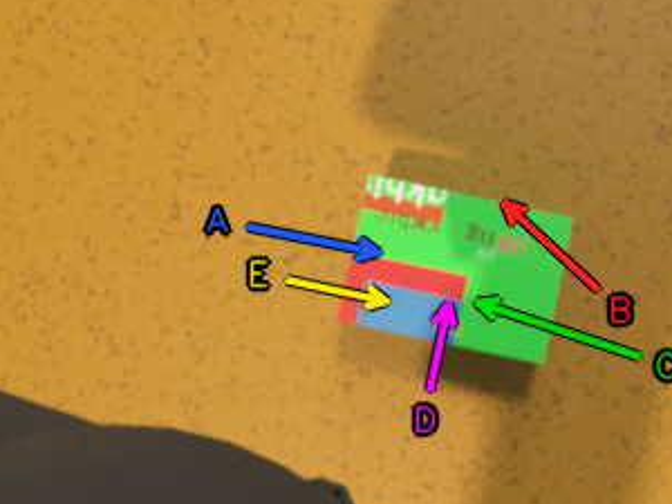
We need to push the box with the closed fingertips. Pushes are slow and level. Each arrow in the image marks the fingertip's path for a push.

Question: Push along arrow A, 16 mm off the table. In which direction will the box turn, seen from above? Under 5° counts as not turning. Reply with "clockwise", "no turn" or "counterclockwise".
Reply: no turn

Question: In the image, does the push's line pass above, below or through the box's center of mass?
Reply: Through it

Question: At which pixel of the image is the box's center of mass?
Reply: (457, 268)

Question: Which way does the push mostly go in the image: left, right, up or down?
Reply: right

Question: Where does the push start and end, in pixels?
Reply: From (249, 227) to (377, 252)
